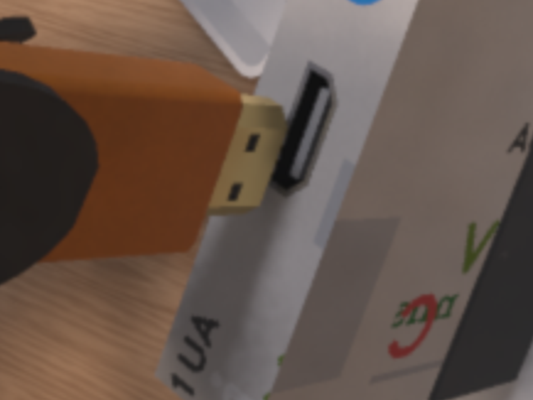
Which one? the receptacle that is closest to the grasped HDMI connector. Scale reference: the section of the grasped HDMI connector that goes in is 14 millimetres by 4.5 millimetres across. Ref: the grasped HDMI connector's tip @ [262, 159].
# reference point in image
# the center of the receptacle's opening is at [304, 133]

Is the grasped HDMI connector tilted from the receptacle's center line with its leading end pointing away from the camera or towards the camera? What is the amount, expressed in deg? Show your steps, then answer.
If it were straight, the grasped HDMI connector would be seen about 49° from end-on
It's seen about 49° from end-on
Its tail end leans 49 - 49 = 0°
So: 0 degrees
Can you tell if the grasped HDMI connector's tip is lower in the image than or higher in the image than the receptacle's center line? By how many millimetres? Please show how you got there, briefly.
Leading end at [262, 159], receptacle at [304, 133]
Gap along the axis ≈ 1.7 mm
Pushed straight in, it lands at [274, 159]
Its miss has a component of 27.1 px down in the image
Scale that way ≈ 8.5 px/mm
Offset = 27.1 / 8.5 = 3.2 mm
So: lower, 3.2 mm
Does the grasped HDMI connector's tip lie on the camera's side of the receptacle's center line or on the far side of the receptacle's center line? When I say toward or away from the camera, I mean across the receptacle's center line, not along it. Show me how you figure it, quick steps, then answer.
Leading end at [262, 159], receptacle at [304, 133]
Gap along the axis ≈ 1.7 mm
Pushed straight in, it lands at [274, 159]
Its miss has a component of 28.5 px away from the camera
Scale that way ≈ 6.19 px/mm
Offset = 28.5 / 6.19 = 4.6 mm
So: far side
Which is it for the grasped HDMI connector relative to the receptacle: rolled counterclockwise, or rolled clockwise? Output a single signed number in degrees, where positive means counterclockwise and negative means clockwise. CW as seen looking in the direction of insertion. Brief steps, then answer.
Across its leading end, its midline runs from [243, 212] to [282, 104]
Matched to the receptacle, that would run from [243, 212] to [282, 104]
So it's rolled about 0°
So: 0
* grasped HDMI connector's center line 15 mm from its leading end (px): [141, 157]
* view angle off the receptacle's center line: 47 degrees
